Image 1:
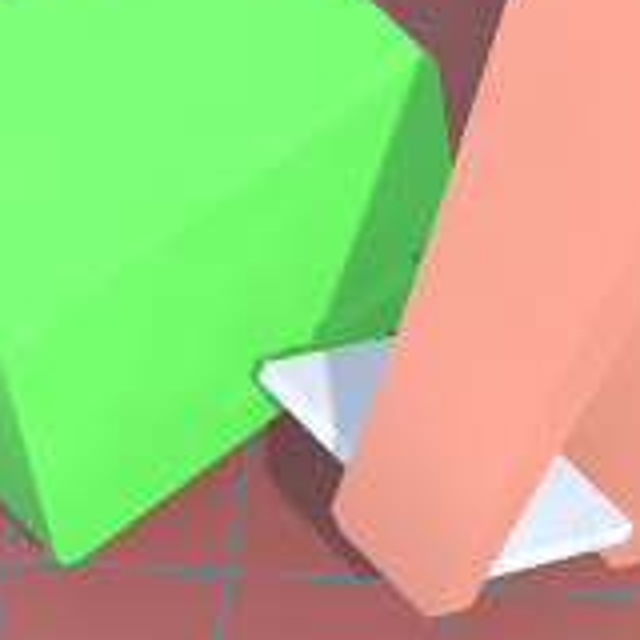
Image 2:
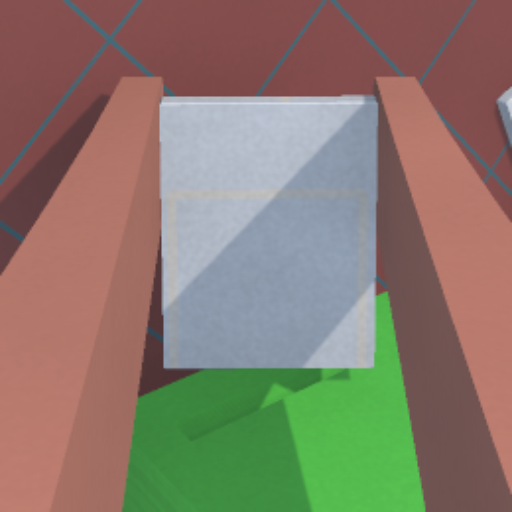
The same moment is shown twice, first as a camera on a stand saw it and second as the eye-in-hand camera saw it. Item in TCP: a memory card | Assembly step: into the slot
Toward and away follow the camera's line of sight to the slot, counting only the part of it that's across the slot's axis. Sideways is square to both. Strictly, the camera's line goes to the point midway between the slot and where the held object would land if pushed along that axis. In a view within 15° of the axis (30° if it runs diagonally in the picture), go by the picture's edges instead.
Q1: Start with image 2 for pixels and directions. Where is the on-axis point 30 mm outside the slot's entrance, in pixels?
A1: (275, 142)
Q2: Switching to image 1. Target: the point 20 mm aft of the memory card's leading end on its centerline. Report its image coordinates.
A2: (473, 477)
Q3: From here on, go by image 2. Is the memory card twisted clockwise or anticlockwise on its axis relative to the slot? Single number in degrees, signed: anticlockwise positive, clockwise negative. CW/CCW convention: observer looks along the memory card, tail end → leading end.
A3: -36
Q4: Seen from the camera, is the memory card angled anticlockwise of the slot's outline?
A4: No
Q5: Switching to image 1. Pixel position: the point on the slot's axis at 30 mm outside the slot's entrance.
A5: (516, 521)
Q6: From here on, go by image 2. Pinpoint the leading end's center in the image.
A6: (269, 364)
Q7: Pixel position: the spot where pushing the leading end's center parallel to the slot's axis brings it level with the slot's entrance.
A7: (269, 386)
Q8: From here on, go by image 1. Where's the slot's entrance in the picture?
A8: (323, 331)
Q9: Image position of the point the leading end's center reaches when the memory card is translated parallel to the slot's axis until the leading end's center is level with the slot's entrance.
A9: (327, 334)
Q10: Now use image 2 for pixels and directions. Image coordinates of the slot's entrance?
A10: (275, 389)
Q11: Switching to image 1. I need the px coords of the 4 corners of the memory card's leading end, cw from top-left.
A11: (265, 361), (430, 326), (422, 342), (257, 377)
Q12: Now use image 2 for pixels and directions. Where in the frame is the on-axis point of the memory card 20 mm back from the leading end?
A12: (268, 200)
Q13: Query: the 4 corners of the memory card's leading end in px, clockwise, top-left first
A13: (165, 359), (372, 358), (374, 369), (163, 370)
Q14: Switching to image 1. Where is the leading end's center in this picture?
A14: (345, 351)
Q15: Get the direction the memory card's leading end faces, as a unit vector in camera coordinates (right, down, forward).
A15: [-0.66, -0.62, 0.43]
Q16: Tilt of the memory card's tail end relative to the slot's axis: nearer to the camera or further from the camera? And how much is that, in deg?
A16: 0°
